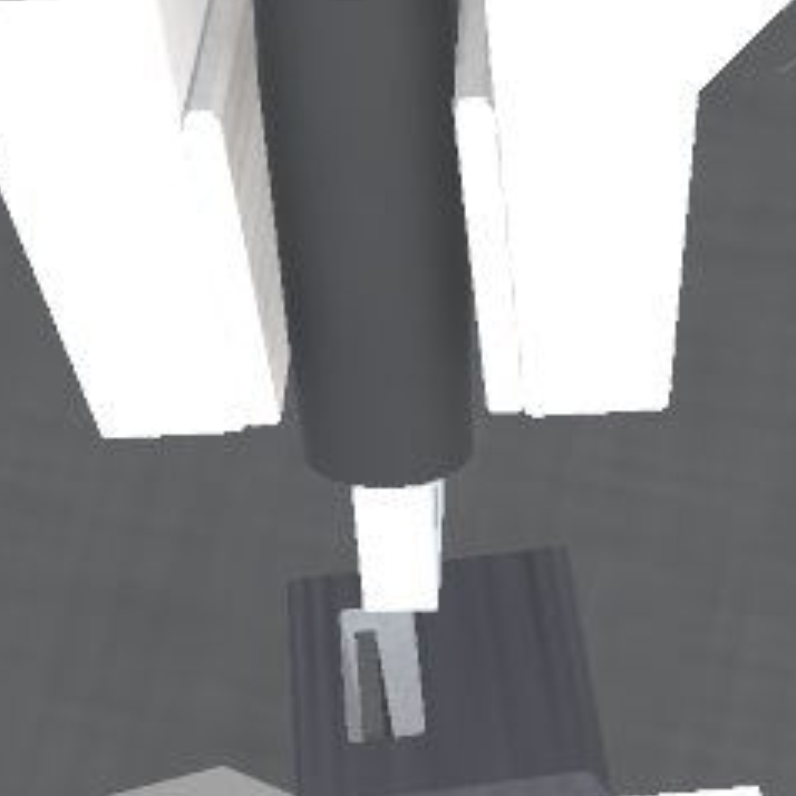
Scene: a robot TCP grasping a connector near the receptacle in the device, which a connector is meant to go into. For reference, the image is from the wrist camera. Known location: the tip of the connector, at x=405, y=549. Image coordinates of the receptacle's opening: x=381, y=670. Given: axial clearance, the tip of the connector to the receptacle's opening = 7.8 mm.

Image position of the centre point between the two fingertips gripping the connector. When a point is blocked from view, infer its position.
x=395, y=295
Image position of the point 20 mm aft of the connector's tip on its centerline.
x=384, y=280
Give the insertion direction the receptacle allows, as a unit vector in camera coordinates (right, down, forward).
[0.03, 0.71, 0.71]
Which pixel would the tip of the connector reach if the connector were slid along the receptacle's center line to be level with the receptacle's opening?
x=419, y=639
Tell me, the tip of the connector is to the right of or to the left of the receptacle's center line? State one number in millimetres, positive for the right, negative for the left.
3
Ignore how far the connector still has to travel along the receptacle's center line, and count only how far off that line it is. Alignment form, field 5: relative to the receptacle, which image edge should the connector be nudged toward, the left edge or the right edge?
Left edge
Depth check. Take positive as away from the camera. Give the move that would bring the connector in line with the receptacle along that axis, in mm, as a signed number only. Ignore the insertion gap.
-2
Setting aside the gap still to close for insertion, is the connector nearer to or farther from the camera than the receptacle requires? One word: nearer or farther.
farther
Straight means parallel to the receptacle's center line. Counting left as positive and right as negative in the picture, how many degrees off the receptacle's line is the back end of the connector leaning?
-3°
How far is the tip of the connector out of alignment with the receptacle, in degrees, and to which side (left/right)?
3 degrees, left
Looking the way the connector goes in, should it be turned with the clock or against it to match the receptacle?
Against it
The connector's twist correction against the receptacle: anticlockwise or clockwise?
The twist correction is anticlockwise.
